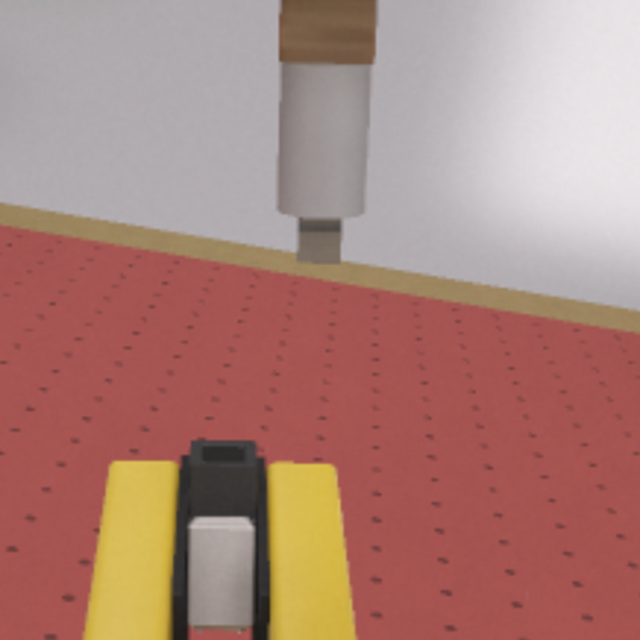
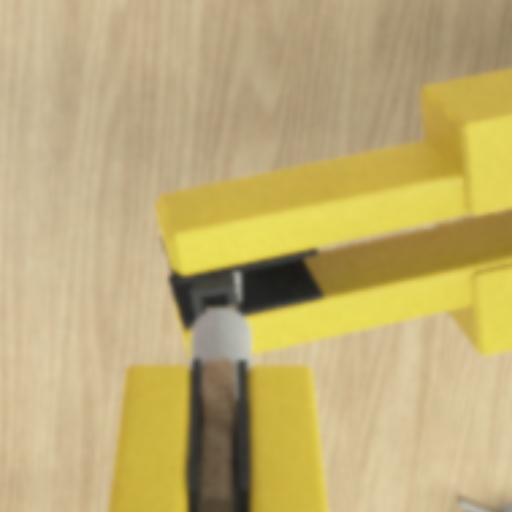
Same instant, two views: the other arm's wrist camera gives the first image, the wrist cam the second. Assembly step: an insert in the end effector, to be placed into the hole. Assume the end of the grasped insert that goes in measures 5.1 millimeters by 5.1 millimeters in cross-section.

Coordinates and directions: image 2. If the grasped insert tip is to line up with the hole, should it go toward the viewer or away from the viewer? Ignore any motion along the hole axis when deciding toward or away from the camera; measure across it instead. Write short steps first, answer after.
Image 2: leading end at x=222, y=319, hole at x=215, y=308
Image 1: leading end at x=318, y=258, hole at x=223, y=452
Let g be the gap along the axis, d the offset away from image 2's camera, and s the offset to the right in image 2
s ≈ 1.2 mm
In image 2 it looks 2.0 mm out along the axis: 0.46 g + 0.89 d = 2.0
In image 1 it looks 23.1 mm out along the axis: 0.92 g + 0.07 d - 0.38 s = 23.1
Solving: g = 26.5 mm, d = -11.4 mm
Answer: away
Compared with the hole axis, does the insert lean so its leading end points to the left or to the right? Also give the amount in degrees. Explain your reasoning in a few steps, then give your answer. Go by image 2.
Leading end at x=222, y=319
50 mm back along its center line: x=218, y=492
If it were straight, that would be at x=218, y=492
The difference has a component of 0.0 px to the right
At about 7.36 px/mm, that's 0.0 / 7.36 = 0.0 mm
Its tail end leans asin(0.0 / 50) = 0° that way
Answer: 0 deg
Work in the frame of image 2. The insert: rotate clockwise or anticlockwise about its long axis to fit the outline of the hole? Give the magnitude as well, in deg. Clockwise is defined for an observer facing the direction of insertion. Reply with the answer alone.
anticlockwise, 4 deg
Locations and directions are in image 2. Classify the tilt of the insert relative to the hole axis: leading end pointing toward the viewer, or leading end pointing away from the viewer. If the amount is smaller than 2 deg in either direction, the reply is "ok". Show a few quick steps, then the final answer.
Leading end at x=222, y=319
50 mm back along its center line: x=218, y=492
If it were straight, that would be at x=218, y=492
The difference has a component of 0.0 px toward the viewer
At about 6.11 px/mm, that's 0.0 / 6.11 = 0.0 mm
Its tail end leans asin(0.0 / 50) = 0° that way
Answer: ok
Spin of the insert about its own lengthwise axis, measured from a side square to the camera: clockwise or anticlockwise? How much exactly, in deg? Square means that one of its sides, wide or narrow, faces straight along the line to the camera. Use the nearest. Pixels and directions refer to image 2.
Can't tell exactly from this view: somewhere between 15 deg clockwise and 13 deg anticlockwise. I'd look again from closer, or from another side.
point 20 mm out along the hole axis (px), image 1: x=225, y=301
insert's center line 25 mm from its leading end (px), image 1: x=327, y=42
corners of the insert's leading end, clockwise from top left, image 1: x=298, y=252, x=340, y=254, x=340, y=264, x=296, y=263
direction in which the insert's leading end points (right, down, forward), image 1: [-0.02, 0.95, 0.32]
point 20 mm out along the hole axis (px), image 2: x=214, y=359
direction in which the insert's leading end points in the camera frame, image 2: [-0.03, -0.42, 0.90]
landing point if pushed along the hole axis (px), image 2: x=223, y=255
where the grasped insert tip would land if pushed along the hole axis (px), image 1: x=310, y=464
